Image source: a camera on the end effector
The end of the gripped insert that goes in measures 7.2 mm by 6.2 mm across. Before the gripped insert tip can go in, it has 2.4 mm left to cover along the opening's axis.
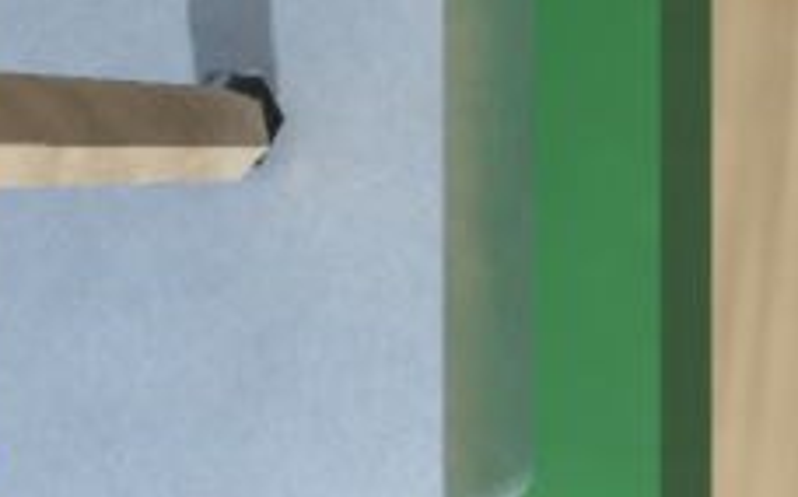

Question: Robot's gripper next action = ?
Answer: Twist the gripped insert 17 degrees counterclockwise, as seen from its tail end. Move the gripped insert 1.1 mm toward the top of the picture and 0.6 mm to the far side. Then push it straight in.
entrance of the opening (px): [233, 119]
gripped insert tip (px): [226, 133]
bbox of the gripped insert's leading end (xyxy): [185, 88, 269, 178]
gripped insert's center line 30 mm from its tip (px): [30, 129]
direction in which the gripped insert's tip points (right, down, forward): [0.54, 0.00, 0.84]
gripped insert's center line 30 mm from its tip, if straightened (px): [30, 129]
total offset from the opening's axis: 1.2 mm
